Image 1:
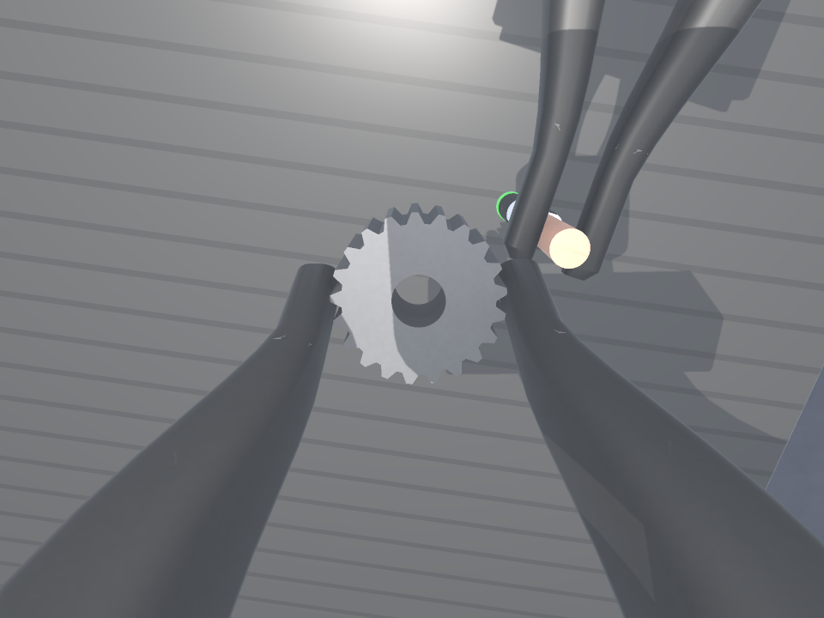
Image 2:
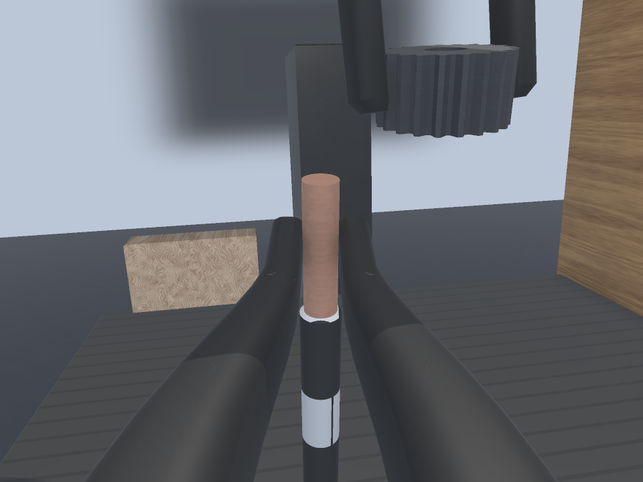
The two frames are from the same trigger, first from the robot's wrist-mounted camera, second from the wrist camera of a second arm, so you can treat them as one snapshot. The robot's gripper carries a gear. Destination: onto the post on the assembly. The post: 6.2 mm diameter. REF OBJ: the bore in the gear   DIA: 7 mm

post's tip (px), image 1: (569, 248)
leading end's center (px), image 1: (418, 281)
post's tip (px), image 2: (320, 179)
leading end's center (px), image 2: (441, 122)
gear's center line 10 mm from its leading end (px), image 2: (444, 61)
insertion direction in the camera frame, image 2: [0.00, 0.90, 0.43]
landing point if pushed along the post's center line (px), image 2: (436, 160)
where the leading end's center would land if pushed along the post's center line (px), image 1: (419, 272)
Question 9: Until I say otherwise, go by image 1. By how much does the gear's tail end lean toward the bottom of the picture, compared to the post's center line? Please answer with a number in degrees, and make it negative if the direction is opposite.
+1
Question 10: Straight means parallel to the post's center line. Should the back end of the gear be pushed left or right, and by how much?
Left, 2°
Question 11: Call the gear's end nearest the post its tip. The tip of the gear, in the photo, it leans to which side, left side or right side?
left
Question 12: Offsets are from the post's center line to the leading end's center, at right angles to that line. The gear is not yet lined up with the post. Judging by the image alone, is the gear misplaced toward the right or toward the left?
Toward the left
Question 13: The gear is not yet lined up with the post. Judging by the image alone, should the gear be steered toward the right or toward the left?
Toward the right
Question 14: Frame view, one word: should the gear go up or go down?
up
